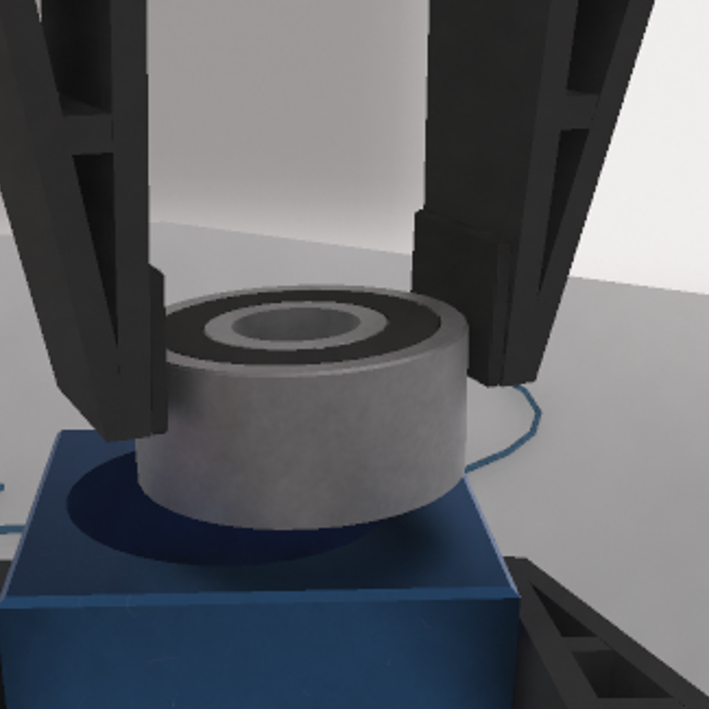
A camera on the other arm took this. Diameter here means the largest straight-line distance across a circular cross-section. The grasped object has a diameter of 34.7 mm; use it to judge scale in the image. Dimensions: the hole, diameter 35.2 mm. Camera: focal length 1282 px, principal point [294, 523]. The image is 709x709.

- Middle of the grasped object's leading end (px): [301, 463]
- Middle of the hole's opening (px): [230, 494]
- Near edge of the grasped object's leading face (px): [306, 529]
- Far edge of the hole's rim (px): [233, 437]
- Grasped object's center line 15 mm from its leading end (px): [295, 326]
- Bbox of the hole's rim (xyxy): [66, 437, 392, 565]
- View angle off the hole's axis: 67°
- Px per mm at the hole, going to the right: 9.2
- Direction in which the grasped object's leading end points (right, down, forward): [0.04, 0.92, 0.40]
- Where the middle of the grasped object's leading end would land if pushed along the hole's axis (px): [301, 496]
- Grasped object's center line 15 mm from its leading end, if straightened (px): [301, 326]

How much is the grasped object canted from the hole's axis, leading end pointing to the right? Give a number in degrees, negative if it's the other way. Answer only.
2

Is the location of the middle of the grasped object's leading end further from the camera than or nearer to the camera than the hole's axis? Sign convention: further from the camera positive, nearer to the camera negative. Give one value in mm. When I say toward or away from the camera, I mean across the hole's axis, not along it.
-0.9

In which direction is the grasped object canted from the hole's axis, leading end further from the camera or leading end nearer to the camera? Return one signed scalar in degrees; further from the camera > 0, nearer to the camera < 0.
-1

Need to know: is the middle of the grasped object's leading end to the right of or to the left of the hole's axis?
Right
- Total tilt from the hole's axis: 2°
